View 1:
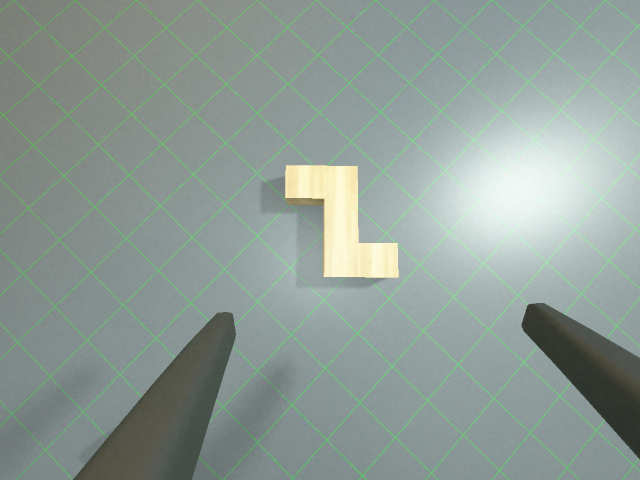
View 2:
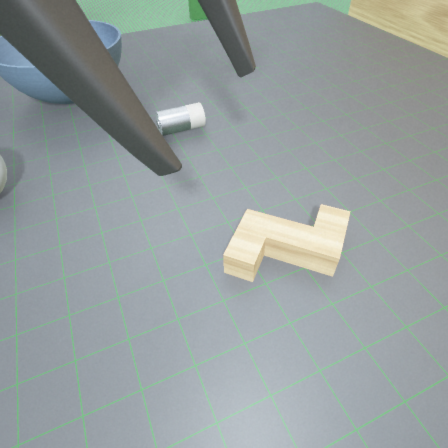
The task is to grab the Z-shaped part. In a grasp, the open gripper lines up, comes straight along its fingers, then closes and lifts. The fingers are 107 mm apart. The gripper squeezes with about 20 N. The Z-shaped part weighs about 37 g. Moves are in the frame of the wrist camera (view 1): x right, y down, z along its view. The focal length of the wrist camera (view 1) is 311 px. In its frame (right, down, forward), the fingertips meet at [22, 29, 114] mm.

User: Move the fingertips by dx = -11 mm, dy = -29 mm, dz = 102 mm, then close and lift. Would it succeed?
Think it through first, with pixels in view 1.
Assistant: Open fingertips: [259, 241] and [412, 238]
Their height above the table: 10 mm
Way in: clear.
The fingers overlap it by 17 mm from their tips.
Width at the pads: 49 mm
Once gripped, the pads press on it about 5° from head-on.
Weight: about 37 g
Center of mass: [339, 223]
The pads can hold that.
Answer: Yes.
